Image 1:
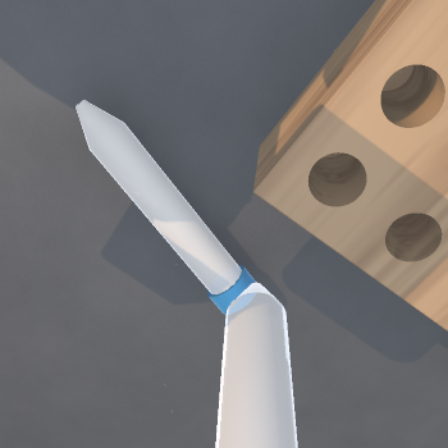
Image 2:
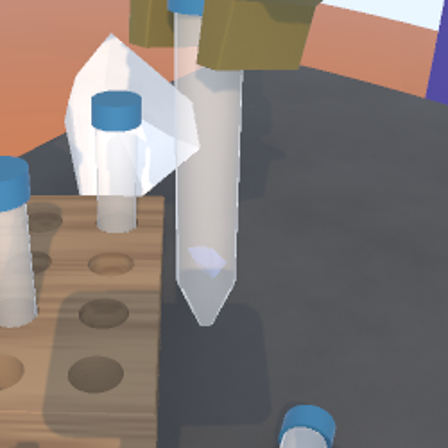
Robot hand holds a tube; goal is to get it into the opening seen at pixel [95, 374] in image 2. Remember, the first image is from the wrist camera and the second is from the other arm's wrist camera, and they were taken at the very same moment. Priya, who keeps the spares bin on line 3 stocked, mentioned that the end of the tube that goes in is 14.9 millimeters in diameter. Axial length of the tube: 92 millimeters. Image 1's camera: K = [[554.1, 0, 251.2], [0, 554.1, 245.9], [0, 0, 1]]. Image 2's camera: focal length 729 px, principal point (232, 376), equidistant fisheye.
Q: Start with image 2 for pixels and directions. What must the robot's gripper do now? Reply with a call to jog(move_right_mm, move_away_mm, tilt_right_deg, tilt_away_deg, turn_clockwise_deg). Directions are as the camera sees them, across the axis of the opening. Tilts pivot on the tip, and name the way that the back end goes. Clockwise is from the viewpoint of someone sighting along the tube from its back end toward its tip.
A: jog(-30.6, 5.1, 2, -2, 0)
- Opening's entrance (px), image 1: (337, 180)
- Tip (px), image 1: (256, 288)
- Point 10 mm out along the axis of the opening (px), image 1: (340, 194)
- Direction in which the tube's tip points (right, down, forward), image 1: [0.00, -0.47, 0.88]
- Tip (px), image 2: (205, 322)
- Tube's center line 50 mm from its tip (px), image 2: (207, 145)
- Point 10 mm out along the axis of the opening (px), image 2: (93, 347)
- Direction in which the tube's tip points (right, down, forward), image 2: [-0.03, 0.77, 0.64]
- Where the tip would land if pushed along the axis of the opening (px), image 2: (201, 385)
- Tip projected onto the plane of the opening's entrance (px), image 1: (259, 247)
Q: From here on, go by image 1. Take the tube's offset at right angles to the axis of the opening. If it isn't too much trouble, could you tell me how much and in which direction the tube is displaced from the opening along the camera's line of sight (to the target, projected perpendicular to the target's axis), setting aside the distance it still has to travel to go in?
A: 20.8 mm away from the camera
